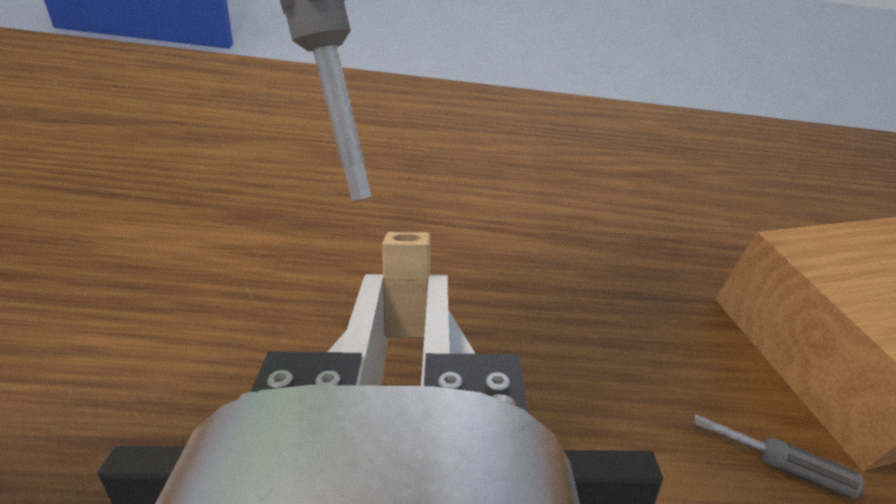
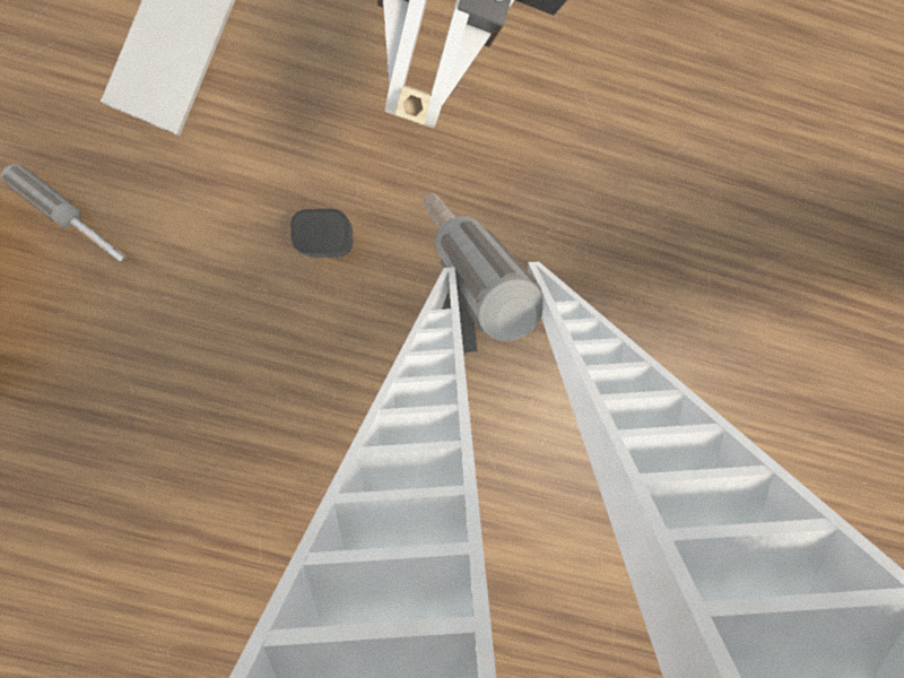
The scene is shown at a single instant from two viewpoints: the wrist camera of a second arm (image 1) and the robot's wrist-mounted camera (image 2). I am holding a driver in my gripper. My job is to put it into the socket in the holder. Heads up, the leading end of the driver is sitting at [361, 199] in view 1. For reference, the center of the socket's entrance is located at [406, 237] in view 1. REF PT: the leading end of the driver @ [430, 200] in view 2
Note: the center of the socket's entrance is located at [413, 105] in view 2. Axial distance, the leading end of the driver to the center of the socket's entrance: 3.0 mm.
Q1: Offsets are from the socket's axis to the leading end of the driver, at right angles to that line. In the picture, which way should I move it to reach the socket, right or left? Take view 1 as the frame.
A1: right
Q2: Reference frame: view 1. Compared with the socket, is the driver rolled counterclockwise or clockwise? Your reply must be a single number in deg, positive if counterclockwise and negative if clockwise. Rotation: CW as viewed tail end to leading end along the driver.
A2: -18
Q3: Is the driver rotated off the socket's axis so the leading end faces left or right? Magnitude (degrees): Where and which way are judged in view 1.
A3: Right, 12 degrees
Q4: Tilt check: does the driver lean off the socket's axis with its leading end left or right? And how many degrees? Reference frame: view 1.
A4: Right, 12 degrees
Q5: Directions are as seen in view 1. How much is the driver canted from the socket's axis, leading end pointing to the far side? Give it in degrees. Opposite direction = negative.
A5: -2
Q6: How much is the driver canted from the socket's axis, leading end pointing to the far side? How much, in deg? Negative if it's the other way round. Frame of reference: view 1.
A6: -2
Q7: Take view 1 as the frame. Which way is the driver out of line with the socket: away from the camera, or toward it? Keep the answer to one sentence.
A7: It is out of line away from the camera.
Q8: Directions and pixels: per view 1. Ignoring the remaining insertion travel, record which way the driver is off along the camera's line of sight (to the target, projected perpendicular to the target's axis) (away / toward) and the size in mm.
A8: Away, 30.1 mm
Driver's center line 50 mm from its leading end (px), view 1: [315, 10]
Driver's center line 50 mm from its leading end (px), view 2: [465, 248]
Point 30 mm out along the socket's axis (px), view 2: [411, 111]
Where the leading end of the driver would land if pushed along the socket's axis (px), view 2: [430, 198]
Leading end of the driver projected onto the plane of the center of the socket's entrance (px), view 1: [362, 209]
